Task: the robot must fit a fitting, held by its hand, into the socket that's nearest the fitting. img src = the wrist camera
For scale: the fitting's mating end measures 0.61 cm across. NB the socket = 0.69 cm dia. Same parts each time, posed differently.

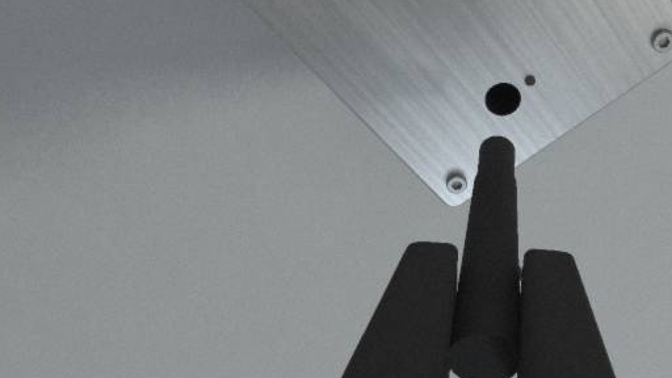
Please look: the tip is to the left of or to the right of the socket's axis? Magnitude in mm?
3 mm left

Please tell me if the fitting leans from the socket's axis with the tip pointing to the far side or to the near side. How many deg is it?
0.6° to the near side
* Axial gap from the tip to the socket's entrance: 21 mm

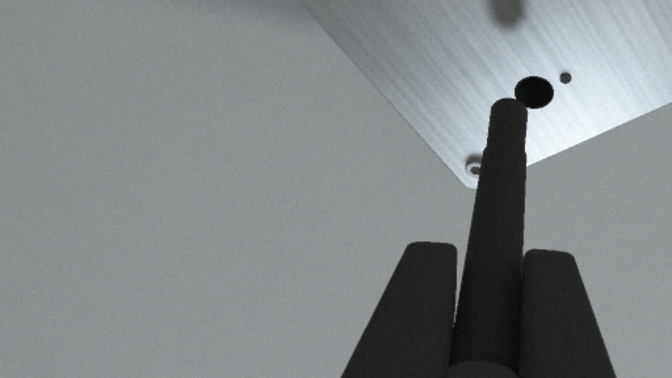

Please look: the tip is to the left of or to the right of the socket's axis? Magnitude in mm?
4 mm left

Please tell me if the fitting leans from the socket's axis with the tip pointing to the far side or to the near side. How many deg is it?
7.6° to the near side
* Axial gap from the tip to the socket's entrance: 11 mm

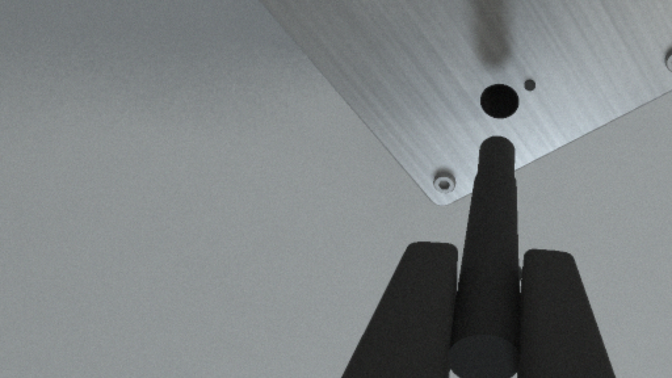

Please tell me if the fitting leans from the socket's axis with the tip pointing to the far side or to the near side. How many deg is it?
0.2° to the near side
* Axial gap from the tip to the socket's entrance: 11 mm
